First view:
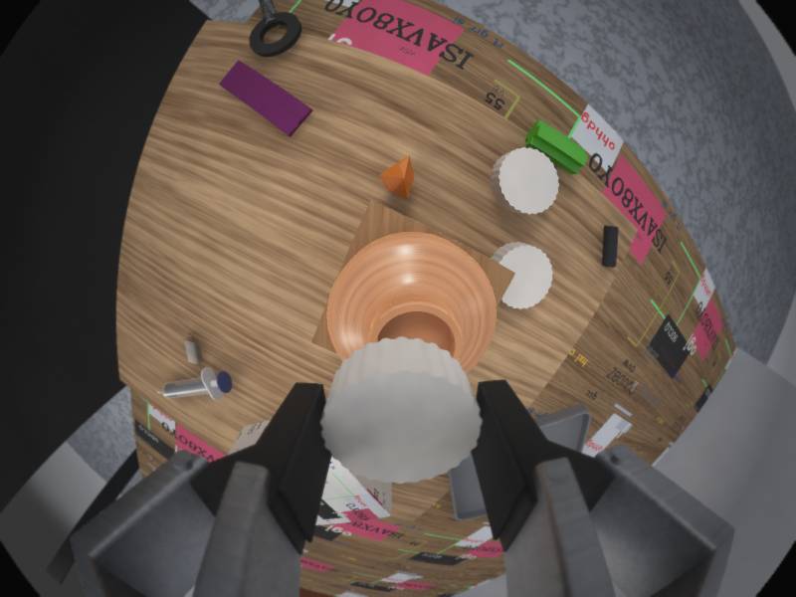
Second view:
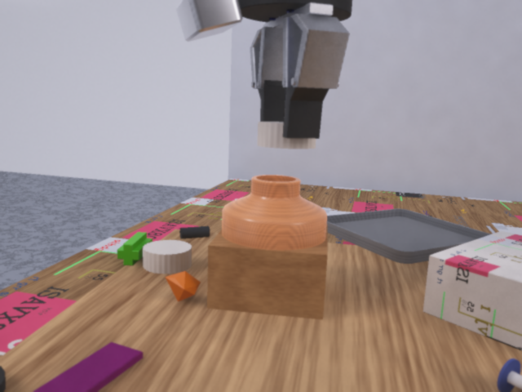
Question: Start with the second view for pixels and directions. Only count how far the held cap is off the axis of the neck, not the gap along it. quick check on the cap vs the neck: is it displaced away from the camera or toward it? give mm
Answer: toward the camera, 4 mm
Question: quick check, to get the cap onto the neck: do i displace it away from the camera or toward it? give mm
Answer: away from the camera, 4 mm
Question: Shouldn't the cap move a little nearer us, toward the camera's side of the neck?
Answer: No
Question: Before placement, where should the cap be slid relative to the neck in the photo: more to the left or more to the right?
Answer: It should be slid more to the left.
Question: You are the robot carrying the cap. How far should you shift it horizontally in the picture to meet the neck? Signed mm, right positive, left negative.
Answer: -6 mm
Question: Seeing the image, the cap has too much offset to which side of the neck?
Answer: The right
